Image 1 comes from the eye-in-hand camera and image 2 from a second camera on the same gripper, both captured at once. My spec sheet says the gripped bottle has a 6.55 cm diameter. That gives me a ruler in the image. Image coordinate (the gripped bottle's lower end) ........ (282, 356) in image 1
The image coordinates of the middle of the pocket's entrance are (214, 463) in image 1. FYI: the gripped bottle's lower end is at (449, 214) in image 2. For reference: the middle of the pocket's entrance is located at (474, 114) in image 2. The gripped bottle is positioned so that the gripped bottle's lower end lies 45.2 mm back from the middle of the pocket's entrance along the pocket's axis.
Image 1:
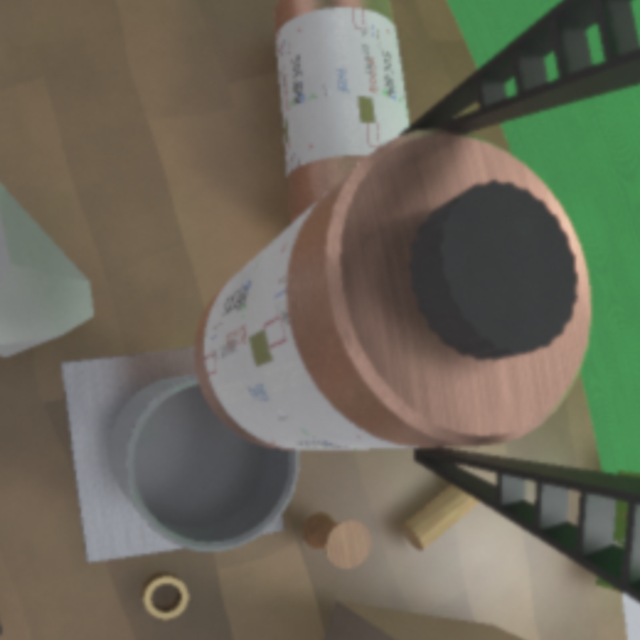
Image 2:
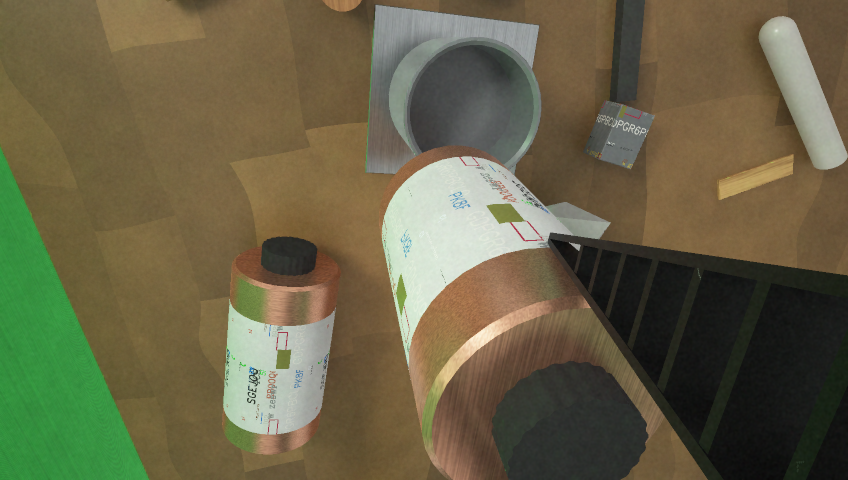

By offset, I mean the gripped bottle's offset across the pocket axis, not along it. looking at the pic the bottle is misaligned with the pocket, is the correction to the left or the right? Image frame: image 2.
to the right

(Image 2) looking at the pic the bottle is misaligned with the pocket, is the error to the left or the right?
to the left

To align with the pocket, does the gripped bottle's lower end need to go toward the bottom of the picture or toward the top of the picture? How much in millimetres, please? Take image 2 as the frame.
38.2 mm up

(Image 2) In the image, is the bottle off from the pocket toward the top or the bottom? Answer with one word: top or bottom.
bottom

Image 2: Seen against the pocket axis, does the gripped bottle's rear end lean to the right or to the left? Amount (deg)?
1 degree left

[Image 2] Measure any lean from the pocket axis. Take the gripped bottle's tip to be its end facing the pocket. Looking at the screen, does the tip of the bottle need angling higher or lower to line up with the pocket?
Lower

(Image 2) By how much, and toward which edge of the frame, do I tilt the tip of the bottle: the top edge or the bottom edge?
4° toward the bottom edge
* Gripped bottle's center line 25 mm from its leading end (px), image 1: (307, 346)
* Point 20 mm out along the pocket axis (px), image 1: (227, 469)
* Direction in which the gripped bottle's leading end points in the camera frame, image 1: [-0.16, 0.13, 0.98]
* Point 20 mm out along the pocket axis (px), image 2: (485, 119)
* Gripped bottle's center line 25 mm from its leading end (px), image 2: (462, 237)
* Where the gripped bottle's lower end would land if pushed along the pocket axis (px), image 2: (431, 187)
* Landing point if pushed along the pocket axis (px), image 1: (246, 361)

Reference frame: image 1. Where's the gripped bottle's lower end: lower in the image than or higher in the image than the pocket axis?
Higher

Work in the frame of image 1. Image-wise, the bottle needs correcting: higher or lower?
Lower

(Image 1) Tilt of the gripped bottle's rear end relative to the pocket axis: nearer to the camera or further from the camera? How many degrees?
1 degree nearer
